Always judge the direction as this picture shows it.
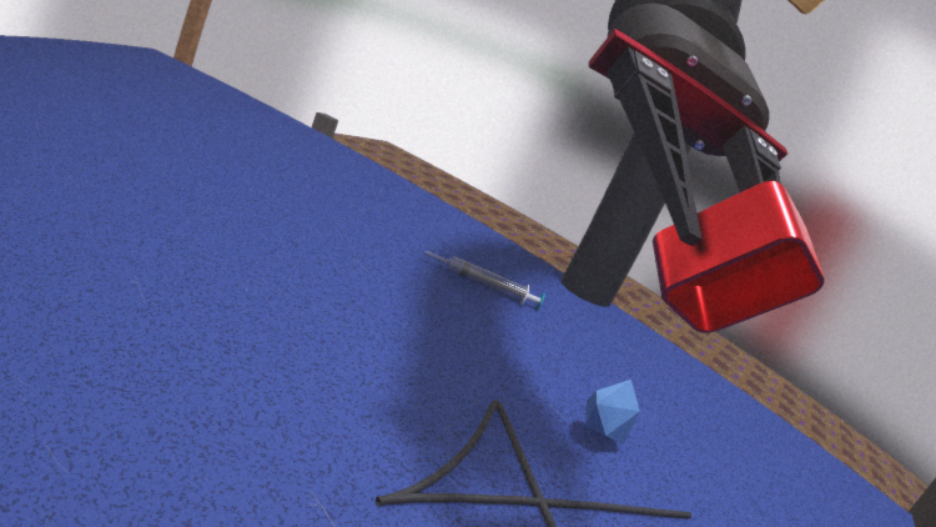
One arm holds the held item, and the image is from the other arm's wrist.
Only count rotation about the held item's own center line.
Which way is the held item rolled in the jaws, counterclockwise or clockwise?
clockwise
